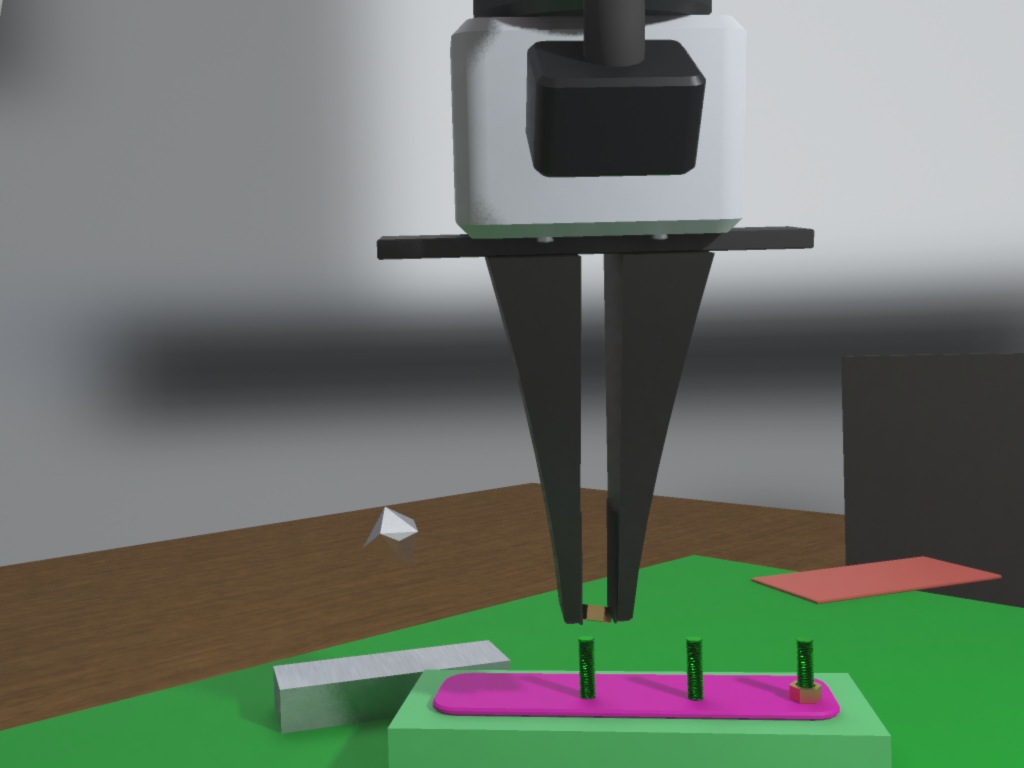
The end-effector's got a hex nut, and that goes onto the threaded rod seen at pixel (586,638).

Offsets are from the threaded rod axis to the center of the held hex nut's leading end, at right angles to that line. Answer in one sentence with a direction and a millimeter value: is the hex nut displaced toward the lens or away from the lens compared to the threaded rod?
It is displaced 23.1 mm toward the lens.
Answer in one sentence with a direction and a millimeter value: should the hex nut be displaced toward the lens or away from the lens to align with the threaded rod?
It should be displaced 23.1 mm away from the lens.
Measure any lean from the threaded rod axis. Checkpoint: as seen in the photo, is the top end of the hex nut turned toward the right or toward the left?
right
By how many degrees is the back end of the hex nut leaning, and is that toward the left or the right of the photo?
7°, toward the right.
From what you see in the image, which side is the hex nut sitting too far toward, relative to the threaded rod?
The right
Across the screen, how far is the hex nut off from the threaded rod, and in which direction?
3.2 mm to the right
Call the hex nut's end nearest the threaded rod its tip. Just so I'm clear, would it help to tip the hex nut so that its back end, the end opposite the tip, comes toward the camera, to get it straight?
Yes
